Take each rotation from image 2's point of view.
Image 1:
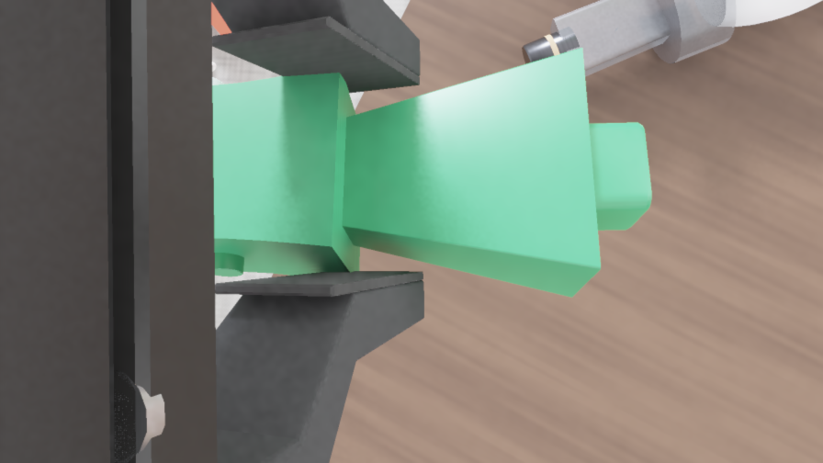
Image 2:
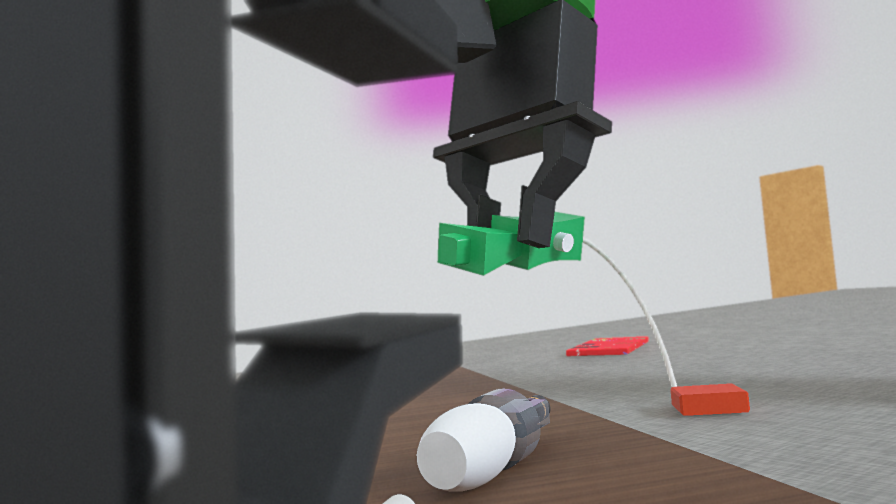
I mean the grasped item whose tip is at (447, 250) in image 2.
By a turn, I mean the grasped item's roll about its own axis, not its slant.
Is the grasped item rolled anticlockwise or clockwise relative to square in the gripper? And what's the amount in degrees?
clockwise, 16°

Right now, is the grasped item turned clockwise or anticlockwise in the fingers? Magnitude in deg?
clockwise, 16°
